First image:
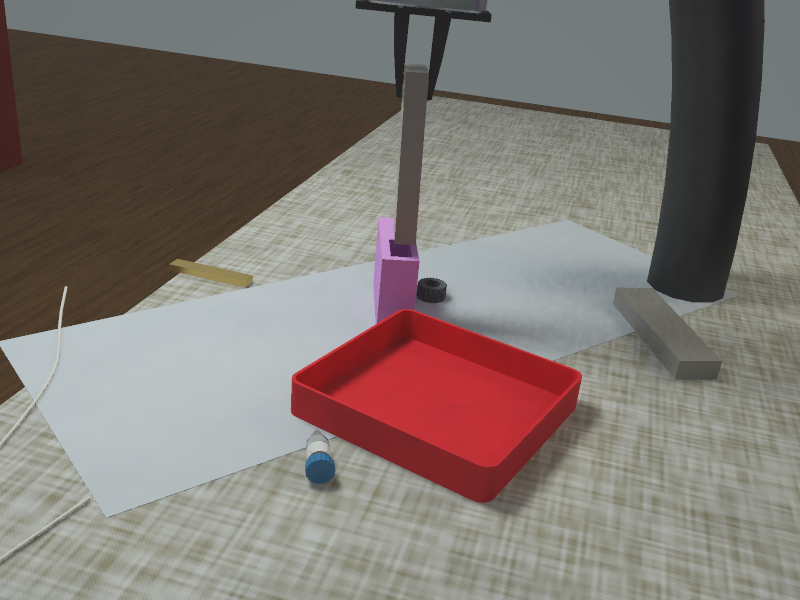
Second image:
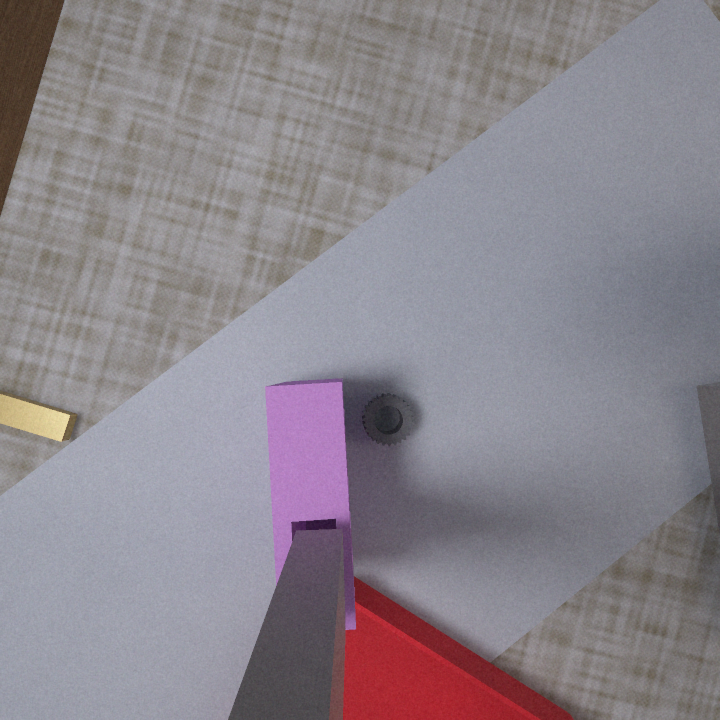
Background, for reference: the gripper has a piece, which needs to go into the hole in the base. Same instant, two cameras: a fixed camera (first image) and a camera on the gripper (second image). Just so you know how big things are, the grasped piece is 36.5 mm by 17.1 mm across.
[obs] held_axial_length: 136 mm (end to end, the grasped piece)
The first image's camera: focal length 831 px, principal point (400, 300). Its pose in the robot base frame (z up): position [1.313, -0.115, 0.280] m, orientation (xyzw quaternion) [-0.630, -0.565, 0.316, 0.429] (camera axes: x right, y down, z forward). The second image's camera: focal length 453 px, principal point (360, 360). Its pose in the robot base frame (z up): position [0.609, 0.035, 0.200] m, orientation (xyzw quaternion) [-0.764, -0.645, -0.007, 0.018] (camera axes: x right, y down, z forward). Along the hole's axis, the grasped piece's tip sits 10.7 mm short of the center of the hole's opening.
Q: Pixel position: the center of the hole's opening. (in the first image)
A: (400, 248)
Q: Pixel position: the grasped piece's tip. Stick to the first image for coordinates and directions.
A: (404, 236)
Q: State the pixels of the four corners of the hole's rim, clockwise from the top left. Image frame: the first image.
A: (388, 239), (409, 240), (412, 257), (390, 256)
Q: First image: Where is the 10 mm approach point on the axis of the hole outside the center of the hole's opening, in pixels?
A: (401, 237)
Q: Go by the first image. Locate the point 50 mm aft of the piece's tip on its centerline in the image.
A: (408, 177)
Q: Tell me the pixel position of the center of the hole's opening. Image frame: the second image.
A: (316, 567)
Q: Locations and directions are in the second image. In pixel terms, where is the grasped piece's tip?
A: (320, 579)
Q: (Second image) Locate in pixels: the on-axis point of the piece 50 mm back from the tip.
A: (306, 668)
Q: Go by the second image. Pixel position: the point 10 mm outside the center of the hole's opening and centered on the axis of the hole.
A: (314, 579)
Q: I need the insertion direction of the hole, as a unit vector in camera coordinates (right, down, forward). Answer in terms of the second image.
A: [-0.03, 0.02, 1.00]
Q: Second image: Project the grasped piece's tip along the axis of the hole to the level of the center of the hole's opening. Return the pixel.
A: (322, 566)
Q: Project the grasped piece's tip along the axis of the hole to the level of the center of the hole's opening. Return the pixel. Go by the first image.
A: (403, 248)
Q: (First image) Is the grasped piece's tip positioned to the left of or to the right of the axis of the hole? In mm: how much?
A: Right, 2.4 mm
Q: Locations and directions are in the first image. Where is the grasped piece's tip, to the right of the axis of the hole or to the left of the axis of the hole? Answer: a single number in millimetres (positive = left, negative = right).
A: -2.4
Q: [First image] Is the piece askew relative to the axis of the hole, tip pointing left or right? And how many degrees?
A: Right, 1°
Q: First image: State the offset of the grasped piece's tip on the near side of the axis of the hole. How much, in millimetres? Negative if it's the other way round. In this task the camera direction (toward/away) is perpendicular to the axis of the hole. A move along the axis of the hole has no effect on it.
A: -0.3
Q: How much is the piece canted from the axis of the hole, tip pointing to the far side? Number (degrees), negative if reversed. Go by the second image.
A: 0
